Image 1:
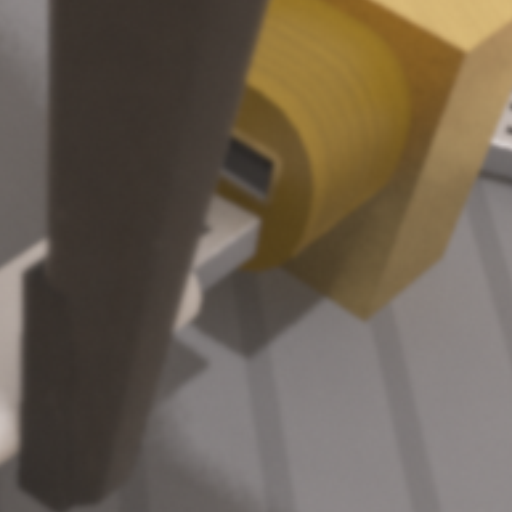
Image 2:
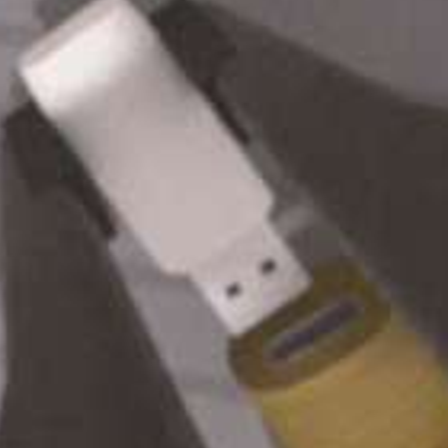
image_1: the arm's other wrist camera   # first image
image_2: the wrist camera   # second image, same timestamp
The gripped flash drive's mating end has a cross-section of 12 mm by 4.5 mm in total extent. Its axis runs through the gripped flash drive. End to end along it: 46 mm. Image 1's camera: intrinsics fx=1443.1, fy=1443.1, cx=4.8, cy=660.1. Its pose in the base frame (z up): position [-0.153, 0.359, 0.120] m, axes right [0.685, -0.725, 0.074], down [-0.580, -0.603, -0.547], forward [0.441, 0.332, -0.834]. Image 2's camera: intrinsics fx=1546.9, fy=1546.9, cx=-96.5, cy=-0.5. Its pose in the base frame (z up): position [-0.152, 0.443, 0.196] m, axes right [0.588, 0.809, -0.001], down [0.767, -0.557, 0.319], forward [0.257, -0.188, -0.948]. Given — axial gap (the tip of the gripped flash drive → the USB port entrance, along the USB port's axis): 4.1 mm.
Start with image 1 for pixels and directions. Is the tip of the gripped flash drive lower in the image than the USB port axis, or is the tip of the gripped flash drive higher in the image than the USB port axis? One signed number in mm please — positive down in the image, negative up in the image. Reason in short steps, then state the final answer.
Tip at (212, 211), USB port at (224, 152)
Gap along the axis ≈ 4.1 mm
Pushed straight in, it lands at (236, 194)
Its miss has a component of 42.0 px down in the image
Scale that way ≈ 9.66 px/mm
Offset = 42.0 / 9.66 = 4.3 mm
So: +4.3
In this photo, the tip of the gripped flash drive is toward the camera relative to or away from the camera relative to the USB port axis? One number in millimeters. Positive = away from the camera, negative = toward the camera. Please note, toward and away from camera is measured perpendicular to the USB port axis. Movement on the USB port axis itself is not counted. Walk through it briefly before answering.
Image 1: tip at (212, 211), USB port at (224, 152)
Image 2: tip at (269, 303), USB port at (311, 330)
Let g be the gap along the axis, d the offset away from image 1's camera, and s the offset downward in image 1
s ≈ 4.3 mm
In image 1 it looks 4.1 mm out along the axis: 0.71 g + 0.7 d - 0.01 s = 4.1
In image 2 it looks -2.2 mm across the axis (right is positive): 0.64 d - 0.77 s = -2.2
Solving: g = 4.1 mm, d = 1.7 mm
So: +1.7
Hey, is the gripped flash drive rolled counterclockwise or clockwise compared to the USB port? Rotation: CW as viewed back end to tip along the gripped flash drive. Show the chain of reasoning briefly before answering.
Across its tip, its midline runs from (168, 188) to (258, 236)
Matched to the USB port, that would run from (168, 183) to (257, 240)
So it's rolled about 5° counterclockwise
So: Counterclockwise
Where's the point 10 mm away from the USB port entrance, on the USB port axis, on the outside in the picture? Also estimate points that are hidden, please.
(163, 194)
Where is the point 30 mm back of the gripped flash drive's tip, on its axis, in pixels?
(18, 350)
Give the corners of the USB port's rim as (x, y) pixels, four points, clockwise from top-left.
(183, 103), (276, 161), (265, 200), (175, 143)
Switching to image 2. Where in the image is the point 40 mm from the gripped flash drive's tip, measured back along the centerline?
(95, 66)
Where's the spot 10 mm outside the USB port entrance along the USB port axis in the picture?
(269, 273)
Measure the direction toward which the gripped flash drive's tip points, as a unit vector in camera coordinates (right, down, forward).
[0.59, 0.77, 0.26]
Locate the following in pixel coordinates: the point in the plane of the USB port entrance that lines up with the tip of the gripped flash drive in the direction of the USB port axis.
(286, 325)
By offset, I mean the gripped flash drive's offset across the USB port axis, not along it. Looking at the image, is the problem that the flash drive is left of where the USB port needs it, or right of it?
It's left of it.
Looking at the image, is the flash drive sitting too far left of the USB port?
Yes
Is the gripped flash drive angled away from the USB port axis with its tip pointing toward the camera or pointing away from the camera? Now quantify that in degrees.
0°
